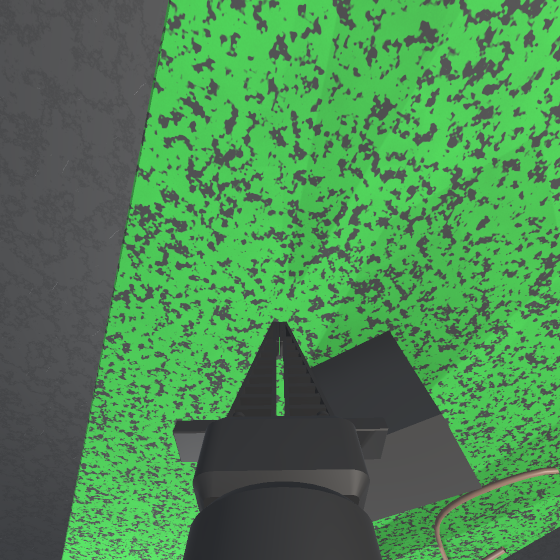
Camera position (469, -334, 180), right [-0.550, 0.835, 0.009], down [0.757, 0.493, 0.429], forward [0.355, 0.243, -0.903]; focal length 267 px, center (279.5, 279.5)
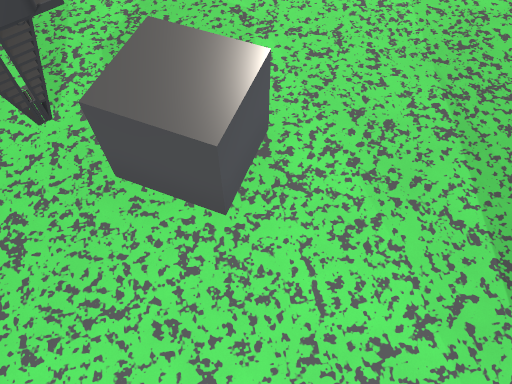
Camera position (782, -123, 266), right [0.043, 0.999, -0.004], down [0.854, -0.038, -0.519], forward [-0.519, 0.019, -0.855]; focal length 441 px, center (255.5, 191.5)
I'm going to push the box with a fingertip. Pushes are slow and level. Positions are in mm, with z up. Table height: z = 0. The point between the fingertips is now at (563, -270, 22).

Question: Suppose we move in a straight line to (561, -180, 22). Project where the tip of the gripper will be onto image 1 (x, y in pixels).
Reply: (375, 377)

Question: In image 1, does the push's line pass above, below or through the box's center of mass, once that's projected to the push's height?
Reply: Above it

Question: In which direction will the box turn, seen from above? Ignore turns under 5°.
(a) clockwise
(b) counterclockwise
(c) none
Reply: a

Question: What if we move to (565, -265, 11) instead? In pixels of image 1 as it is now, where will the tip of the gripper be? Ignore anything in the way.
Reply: (283, 324)

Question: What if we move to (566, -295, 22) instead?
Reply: (247, 314)
